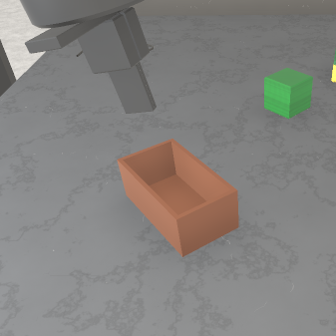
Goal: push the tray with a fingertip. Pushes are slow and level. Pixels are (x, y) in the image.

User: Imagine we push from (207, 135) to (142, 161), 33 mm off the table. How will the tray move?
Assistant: It slides, and turns counterclockwise by about 30° (seen from above).
